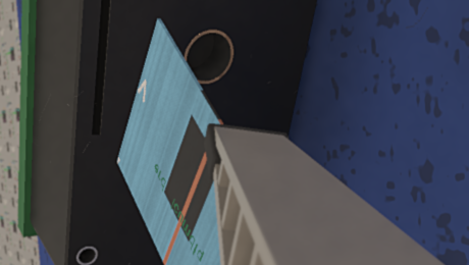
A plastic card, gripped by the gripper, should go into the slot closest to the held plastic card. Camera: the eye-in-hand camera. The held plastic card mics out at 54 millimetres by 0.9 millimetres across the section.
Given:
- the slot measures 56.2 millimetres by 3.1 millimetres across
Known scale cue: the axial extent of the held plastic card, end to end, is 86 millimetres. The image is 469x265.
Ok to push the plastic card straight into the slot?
No. Tilt the plastic card's back end 2.9° right and 16.6° up in the image, pivoting on its tip. Shift the plastic card 2 mm right and 2 mm down in the image. Then push it straight in.

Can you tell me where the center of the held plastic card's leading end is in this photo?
(136, 95)

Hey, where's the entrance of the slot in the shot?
(101, 59)

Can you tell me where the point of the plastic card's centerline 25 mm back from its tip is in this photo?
(165, 150)

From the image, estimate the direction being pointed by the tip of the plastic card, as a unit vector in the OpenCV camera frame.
[-0.36, -0.74, 0.57]

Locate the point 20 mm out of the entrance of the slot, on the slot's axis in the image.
(123, 80)

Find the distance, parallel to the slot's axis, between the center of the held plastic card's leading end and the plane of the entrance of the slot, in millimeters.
36 mm

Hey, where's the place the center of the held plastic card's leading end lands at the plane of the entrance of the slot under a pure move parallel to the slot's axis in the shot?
(96, 56)

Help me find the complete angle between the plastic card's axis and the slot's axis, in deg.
16.9
